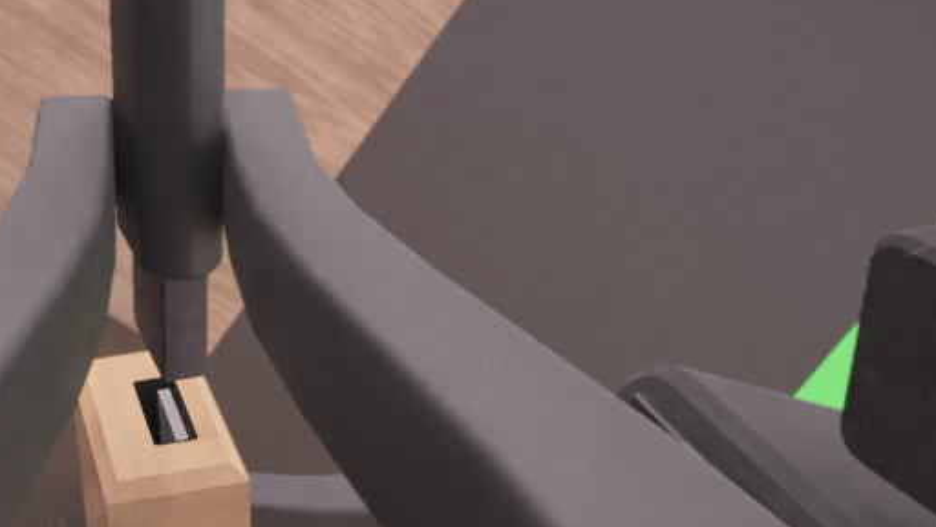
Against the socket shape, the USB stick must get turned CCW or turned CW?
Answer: CW
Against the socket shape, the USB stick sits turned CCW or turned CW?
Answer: CCW
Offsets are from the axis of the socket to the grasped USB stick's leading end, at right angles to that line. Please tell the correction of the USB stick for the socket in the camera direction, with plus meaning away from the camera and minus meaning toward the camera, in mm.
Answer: +4.1 mm
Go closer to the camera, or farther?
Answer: Farther.
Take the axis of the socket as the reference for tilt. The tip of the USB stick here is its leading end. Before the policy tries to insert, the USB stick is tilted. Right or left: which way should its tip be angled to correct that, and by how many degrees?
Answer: Right, 2 degrees
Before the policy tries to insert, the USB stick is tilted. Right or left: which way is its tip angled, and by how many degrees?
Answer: Left, 2 degrees
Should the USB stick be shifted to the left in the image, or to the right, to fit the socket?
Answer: It should be shifted to the left.
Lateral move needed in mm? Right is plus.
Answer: -0.9 mm
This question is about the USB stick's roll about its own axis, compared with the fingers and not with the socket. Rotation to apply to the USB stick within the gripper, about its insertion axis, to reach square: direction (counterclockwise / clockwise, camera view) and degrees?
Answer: clockwise, 14°
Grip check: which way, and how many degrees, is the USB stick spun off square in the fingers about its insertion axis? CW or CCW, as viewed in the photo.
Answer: CCW 14°
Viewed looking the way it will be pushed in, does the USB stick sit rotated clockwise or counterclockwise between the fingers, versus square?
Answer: counterclockwise
